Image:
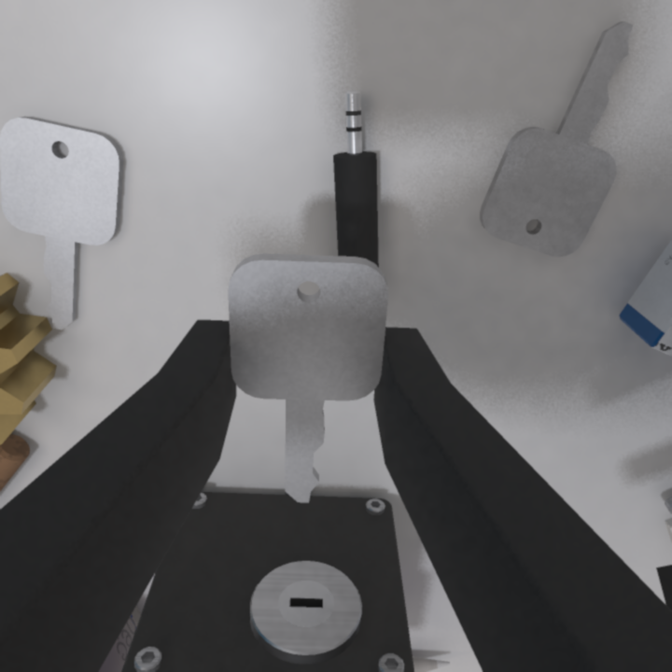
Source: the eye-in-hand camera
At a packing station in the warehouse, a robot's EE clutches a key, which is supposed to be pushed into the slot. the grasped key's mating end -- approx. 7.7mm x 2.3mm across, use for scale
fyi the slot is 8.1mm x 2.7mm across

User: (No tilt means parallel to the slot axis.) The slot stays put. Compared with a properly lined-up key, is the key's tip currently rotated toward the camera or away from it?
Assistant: The tip is rotated 2° away from the camera.

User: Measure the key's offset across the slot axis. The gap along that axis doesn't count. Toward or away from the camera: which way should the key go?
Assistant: Away from the camera

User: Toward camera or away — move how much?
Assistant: 4.9 mm away from the camera.

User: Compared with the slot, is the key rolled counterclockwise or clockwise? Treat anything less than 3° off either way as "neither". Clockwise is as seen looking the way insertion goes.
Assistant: neither
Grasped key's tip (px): [303, 498]
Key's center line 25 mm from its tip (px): [306, 399]
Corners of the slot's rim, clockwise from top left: [290, 597], [322, 598], [322, 608], [289, 607]
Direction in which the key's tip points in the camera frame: [-0.05, 0.89, 0.45]
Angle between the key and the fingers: 87°
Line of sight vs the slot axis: 40°
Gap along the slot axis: 36.7 mm
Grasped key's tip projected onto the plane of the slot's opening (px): [298, 619]
